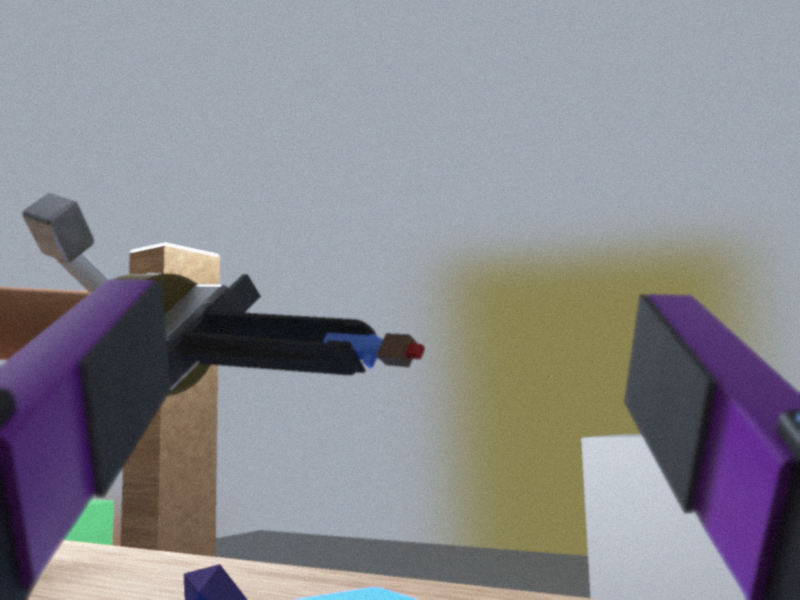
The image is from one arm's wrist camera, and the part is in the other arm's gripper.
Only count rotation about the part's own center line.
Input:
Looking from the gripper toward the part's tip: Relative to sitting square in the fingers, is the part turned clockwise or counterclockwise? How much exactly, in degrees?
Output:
17.5° clockwise

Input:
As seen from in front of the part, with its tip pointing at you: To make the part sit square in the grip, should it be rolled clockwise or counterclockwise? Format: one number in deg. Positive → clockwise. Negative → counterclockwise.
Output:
17.5

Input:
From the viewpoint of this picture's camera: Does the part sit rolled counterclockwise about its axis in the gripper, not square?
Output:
yes
